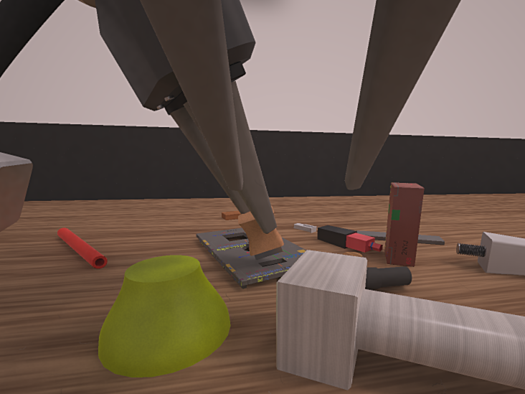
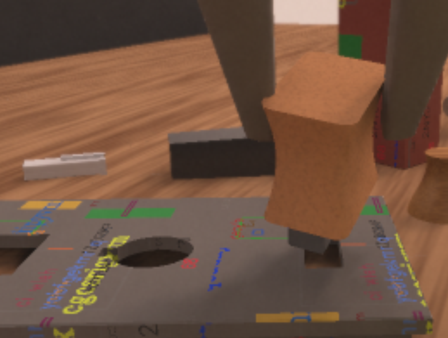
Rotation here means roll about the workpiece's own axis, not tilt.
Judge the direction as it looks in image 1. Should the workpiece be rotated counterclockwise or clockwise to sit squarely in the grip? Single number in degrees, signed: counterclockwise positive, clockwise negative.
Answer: 22
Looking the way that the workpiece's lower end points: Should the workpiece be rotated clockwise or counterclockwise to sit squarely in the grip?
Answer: Counterclockwise
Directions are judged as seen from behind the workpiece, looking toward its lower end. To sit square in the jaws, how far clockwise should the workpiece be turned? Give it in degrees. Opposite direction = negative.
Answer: -22
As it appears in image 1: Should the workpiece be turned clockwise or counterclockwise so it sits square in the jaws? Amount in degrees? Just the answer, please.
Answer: 22° counterclockwise
